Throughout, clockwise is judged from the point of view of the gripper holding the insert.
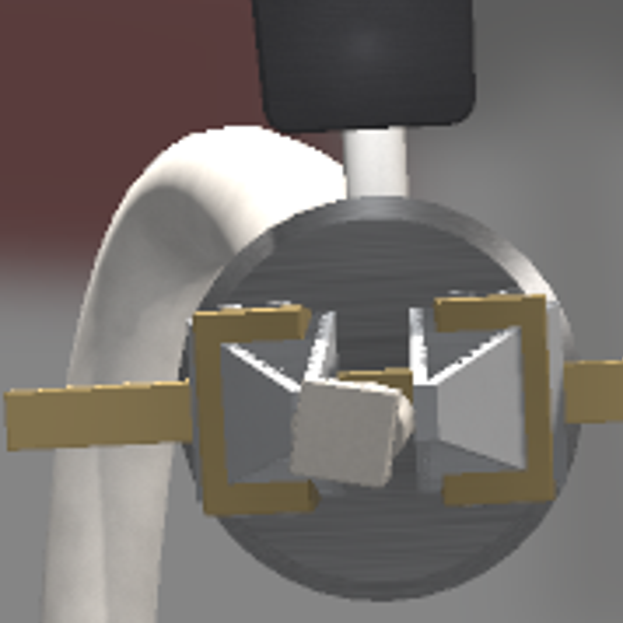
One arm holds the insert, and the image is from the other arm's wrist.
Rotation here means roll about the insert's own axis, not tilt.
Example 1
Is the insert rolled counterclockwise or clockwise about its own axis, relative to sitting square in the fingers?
Counterclockwise
